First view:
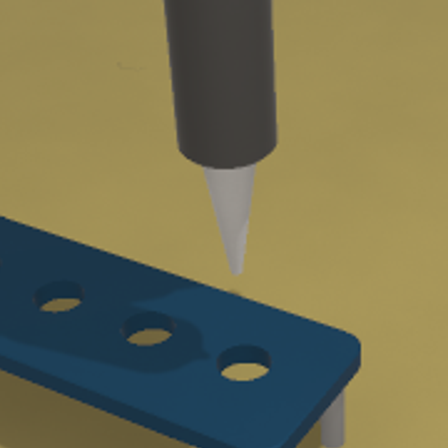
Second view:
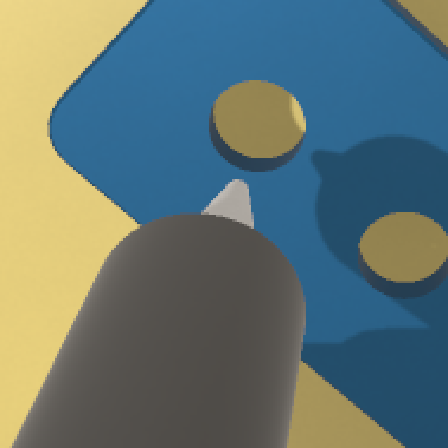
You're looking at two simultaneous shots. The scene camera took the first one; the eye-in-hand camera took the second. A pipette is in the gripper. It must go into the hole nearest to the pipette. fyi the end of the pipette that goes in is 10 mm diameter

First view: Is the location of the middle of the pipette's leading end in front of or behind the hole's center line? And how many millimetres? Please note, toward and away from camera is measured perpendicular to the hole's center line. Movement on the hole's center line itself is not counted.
in front, 0.9 mm
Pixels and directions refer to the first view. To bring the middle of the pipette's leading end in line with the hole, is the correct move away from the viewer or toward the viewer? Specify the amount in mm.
away, 0.9 mm
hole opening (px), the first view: (244,362)
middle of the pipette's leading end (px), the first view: (236,271)
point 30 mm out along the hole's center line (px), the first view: (234,229)
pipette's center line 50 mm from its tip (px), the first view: (217,1)
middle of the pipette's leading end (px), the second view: (237,189)
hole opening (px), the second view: (257,126)
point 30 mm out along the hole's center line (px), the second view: (223,231)
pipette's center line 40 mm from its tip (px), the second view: (169,404)
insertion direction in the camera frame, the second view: [0.01, -0.28, 0.96]
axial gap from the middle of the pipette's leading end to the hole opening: 21.7 mm
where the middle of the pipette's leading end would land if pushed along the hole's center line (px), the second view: (259,119)
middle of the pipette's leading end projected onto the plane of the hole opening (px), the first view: (243,365)
